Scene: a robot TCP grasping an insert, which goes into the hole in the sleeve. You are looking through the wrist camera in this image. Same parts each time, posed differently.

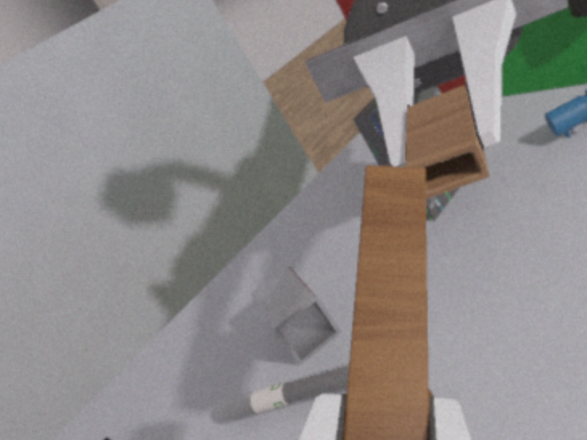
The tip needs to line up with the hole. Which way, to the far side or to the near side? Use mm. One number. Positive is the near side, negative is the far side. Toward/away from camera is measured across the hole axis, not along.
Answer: -3.9
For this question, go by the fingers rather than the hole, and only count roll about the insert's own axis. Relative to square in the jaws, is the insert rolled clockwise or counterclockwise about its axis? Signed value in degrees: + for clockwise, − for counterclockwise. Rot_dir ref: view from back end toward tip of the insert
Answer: 0
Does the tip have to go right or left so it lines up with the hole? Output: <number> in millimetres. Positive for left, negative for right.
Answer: -14.3

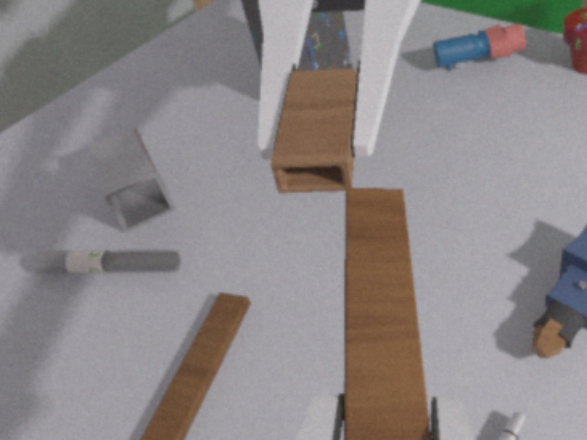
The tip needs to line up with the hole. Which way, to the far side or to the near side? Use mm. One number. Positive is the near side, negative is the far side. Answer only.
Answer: +2.2
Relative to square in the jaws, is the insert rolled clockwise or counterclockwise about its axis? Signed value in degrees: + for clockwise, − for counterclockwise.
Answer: +3
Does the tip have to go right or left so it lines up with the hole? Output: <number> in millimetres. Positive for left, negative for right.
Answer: +17.4

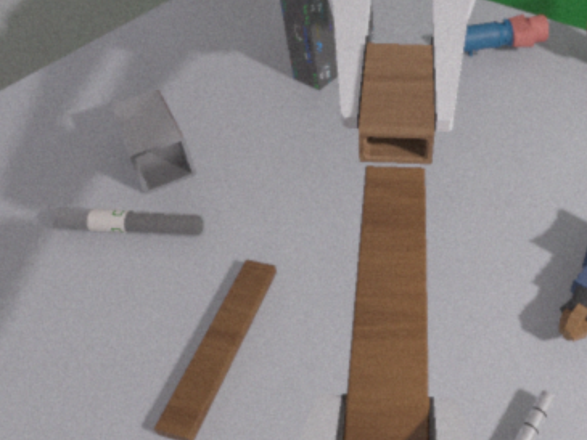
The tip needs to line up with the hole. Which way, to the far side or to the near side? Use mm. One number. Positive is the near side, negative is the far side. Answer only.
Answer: 0.0
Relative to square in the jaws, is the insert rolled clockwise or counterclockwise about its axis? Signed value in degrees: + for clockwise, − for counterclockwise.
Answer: 0
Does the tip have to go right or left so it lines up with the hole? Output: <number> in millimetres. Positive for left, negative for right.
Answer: 0.0

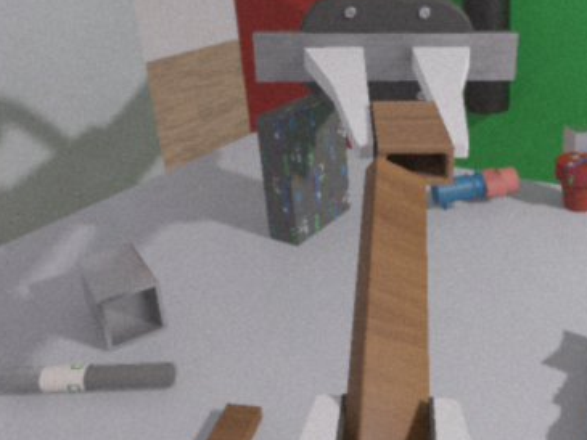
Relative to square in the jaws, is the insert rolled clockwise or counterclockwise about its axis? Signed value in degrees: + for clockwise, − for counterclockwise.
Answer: +32
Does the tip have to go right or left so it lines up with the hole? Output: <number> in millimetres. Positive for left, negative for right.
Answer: -5.8

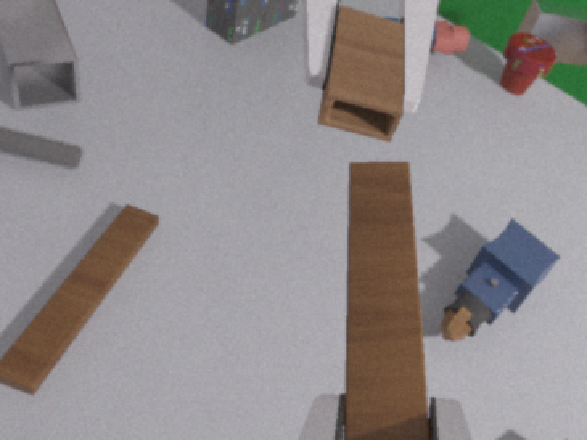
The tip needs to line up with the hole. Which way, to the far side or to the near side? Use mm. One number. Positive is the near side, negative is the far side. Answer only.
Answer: +7.7
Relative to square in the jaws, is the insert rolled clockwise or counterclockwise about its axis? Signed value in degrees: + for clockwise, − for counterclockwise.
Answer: -1
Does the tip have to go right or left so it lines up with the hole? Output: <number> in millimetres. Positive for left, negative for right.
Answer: +5.8

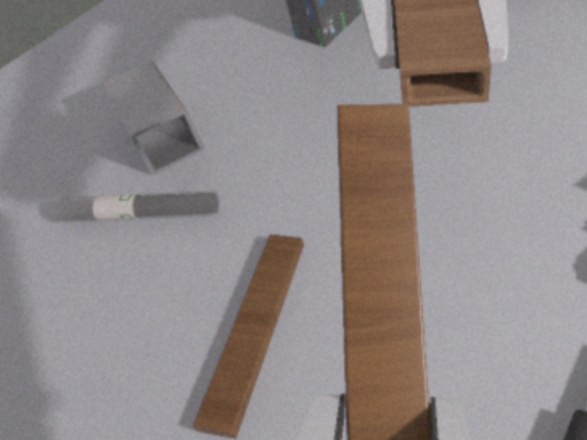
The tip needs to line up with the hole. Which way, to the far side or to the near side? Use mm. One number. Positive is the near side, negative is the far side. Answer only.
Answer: -2.2
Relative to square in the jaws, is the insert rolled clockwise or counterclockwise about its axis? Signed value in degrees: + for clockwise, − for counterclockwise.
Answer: +6
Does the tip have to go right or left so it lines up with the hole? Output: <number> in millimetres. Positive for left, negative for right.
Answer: -17.0

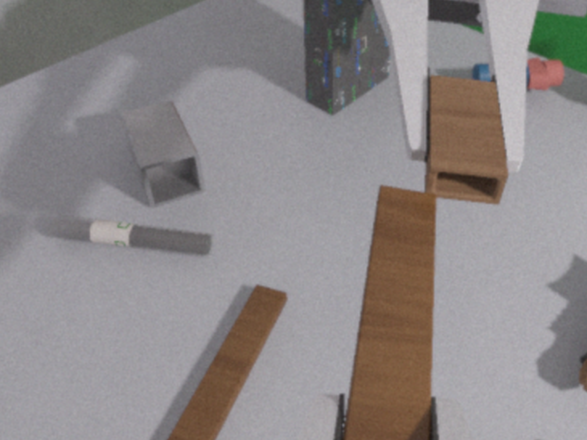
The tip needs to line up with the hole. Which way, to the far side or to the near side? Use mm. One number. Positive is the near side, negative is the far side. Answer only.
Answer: +3.7
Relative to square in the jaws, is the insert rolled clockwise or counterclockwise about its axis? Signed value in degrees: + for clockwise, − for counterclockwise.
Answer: +8
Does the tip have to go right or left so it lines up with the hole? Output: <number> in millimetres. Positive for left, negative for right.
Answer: -16.1
